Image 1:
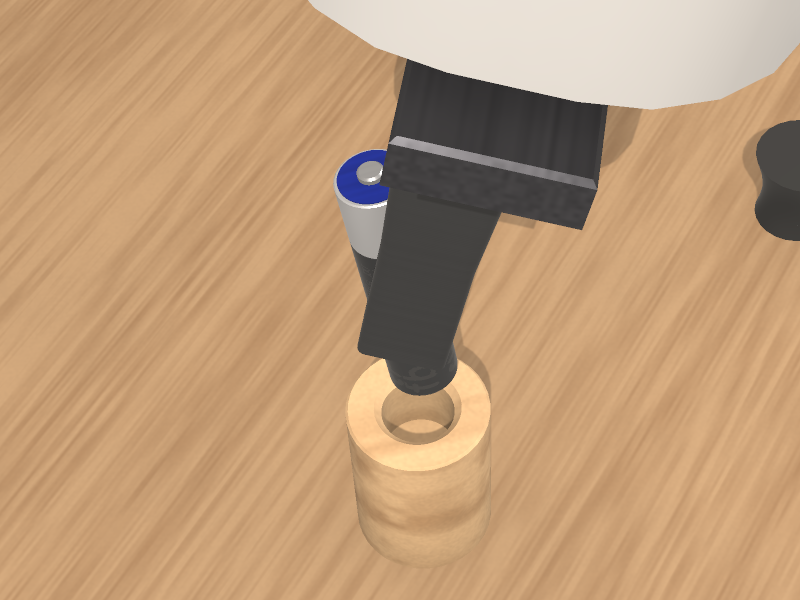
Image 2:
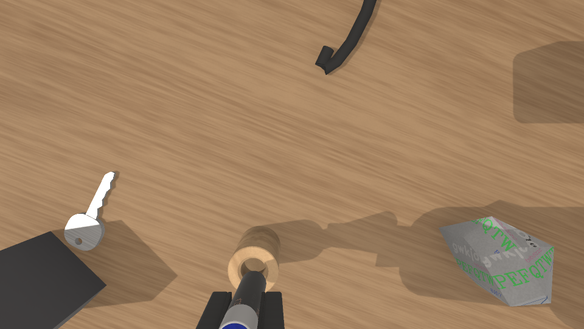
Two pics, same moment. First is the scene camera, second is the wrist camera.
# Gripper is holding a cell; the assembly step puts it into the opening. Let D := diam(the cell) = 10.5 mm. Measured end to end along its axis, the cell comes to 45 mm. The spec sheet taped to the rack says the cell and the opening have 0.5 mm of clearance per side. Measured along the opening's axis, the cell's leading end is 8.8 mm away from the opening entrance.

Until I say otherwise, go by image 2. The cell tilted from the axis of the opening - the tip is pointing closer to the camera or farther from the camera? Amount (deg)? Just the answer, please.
farther, 7 deg
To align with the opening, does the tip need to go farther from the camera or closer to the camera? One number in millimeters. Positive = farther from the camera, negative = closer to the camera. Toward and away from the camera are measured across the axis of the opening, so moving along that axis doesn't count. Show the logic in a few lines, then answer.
Image 2: tip at (253, 283), opening at (253, 271)
Image 1: tip at (423, 368), opening at (417, 407)
Let g be the gap along the axis, d the offset away from image 2's camera, and s the offset to the right in image 2
s ≈ 1.6 mm
In image 2 it looks 4.4 mm out along the axis: 0.43 g + 0.9 d - 0.01 s = 4.4
In image 1 it looks 5.8 mm out along the axis: 0.55 g - 0.38 d + 0.75 s = 5.8
Solving: g = 8.8 mm, d = 0.7 mm
Answer: -0.7
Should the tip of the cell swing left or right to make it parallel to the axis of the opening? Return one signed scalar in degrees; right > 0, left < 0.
-2
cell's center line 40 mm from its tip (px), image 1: (376, 196)
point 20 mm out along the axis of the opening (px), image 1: (412, 332)
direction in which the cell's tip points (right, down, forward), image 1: [0.17, 0.61, 0.77]
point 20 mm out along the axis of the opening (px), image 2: (246, 294)
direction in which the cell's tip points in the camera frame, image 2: [0.00, 0.04, 1.00]
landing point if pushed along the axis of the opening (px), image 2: (256, 273)
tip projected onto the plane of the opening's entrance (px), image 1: (425, 400)
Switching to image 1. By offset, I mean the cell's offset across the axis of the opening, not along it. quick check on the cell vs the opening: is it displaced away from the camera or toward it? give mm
away from the camera, 1.1 mm
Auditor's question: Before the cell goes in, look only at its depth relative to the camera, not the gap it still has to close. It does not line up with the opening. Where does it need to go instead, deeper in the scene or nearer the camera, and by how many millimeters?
Nearer the camera, 1.1 mm
